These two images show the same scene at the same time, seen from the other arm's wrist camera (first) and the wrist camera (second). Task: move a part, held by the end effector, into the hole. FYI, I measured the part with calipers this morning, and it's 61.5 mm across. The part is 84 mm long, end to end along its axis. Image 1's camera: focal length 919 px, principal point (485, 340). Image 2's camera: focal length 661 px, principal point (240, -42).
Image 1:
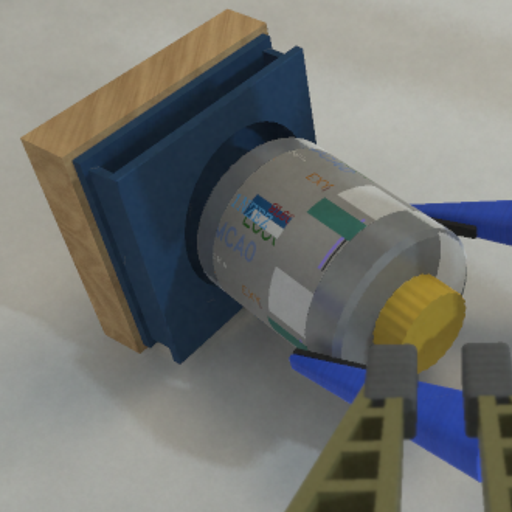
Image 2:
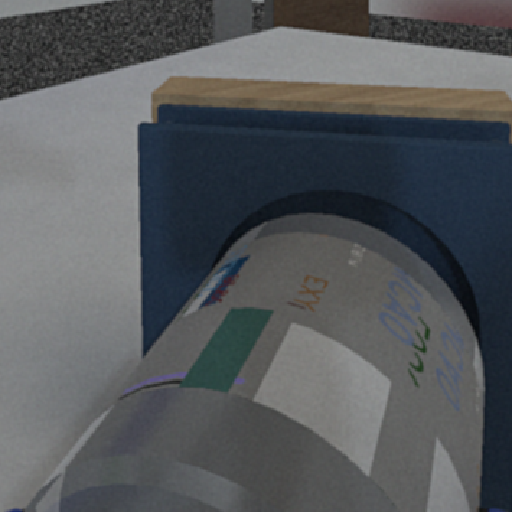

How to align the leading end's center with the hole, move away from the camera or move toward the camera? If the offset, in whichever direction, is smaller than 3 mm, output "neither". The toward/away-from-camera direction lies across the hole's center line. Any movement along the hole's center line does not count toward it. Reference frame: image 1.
neither

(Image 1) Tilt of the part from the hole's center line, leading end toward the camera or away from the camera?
away
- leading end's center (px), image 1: (266, 214)
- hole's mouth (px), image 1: (249, 206)
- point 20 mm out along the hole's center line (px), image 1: (293, 226)
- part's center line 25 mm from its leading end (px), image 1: (312, 247)
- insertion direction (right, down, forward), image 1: [-0.85, -0.40, 0.33]
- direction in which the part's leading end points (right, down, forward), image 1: [-0.74, -0.51, 0.43]
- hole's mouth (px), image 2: (337, 322)
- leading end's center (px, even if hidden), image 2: (336, 345)
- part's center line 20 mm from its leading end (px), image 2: (311, 410)
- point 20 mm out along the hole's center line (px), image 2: (332, 383)
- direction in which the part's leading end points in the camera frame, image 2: [0.37, -0.08, 0.92]
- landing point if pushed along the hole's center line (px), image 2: (338, 323)
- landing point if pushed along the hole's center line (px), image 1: (250, 207)
